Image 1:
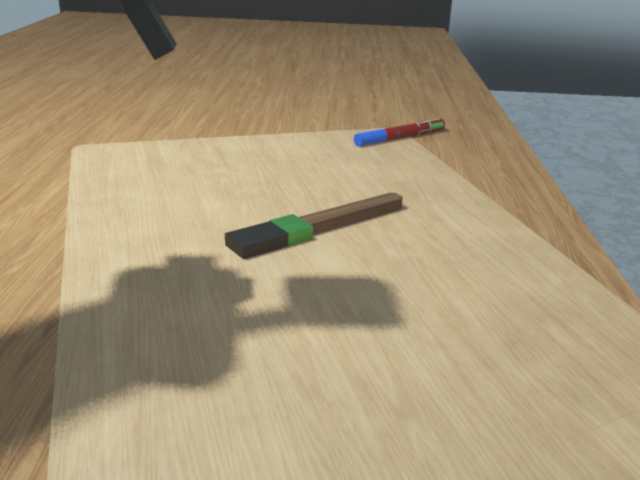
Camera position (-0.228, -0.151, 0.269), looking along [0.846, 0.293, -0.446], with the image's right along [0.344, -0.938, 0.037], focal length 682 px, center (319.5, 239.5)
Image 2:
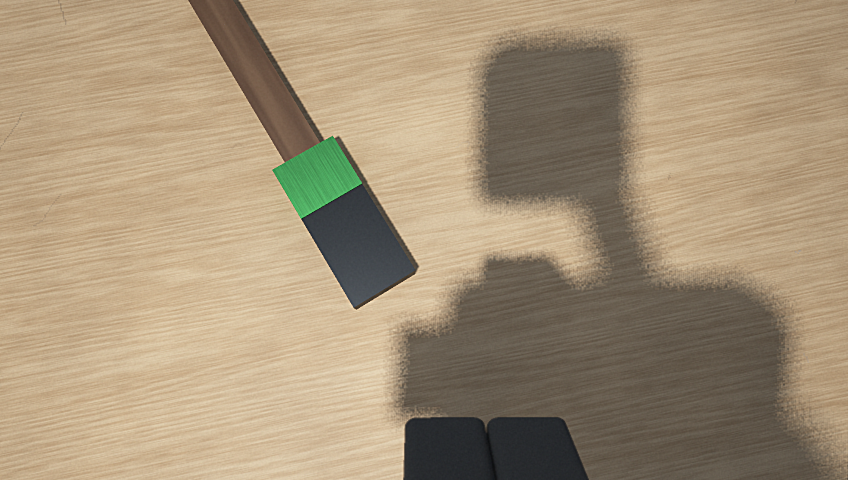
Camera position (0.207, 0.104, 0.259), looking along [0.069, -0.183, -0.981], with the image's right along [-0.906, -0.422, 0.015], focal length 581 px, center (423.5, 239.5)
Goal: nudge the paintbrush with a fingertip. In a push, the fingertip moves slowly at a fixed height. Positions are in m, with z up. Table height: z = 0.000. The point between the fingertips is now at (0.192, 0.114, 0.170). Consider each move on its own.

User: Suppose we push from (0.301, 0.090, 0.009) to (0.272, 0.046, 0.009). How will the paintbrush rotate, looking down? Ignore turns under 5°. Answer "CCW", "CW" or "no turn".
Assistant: CCW

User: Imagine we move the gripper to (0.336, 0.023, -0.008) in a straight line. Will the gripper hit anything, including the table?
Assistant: Yes

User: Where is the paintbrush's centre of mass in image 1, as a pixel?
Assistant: (312, 223)

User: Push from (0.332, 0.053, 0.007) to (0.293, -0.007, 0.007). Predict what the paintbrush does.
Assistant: It slides, and turns clockwise by about 40° (seen from above).

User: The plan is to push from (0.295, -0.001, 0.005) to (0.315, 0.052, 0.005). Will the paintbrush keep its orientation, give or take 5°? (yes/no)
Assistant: no

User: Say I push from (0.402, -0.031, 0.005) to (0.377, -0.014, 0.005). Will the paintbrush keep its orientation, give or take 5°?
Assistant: Yes
